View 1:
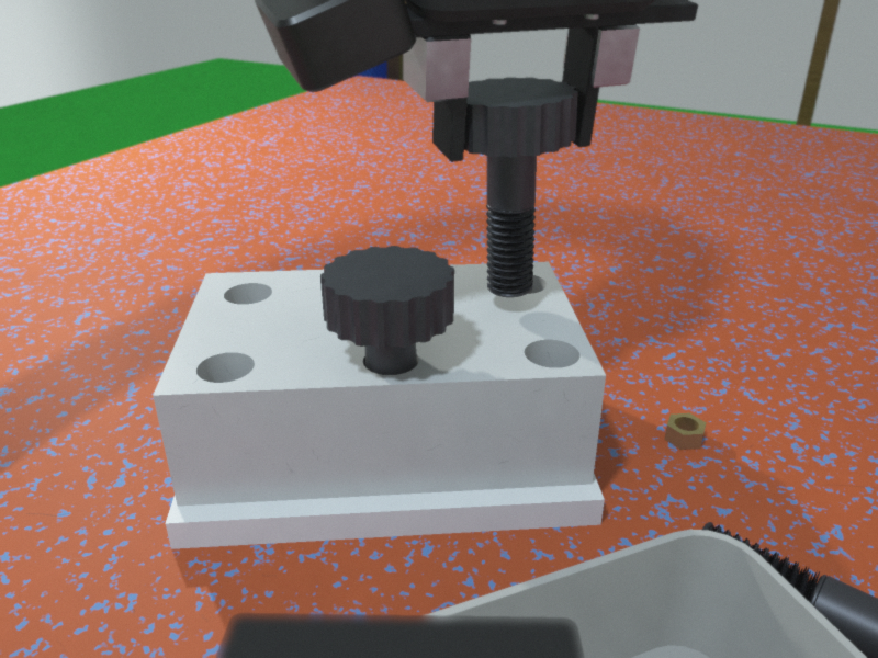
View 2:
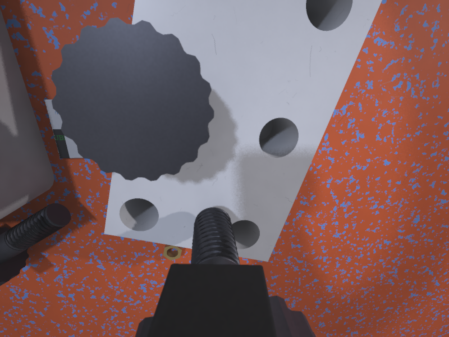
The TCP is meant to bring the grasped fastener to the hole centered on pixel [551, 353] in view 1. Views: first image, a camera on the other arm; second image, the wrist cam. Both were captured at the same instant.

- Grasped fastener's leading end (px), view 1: (509, 287)
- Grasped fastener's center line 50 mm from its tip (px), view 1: (511, 174)
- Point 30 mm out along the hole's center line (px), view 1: (557, 283)
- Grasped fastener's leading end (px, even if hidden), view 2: (212, 222)
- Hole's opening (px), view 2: (139, 215)
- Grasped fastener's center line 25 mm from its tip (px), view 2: (214, 254)
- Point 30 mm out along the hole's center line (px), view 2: (118, 253)
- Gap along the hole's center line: 9.3 mm
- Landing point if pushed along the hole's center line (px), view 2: (212, 213)
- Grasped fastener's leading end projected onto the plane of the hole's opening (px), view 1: (508, 306)
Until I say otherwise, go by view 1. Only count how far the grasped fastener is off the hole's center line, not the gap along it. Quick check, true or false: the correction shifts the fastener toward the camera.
True
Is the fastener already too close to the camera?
No
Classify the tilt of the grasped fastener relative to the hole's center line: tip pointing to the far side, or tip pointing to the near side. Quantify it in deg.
Far side, 1 degree
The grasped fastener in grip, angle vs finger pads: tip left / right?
Right
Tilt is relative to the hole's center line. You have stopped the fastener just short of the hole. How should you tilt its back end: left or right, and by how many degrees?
Right, 2°
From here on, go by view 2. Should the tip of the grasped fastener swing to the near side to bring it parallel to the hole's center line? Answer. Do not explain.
Yes
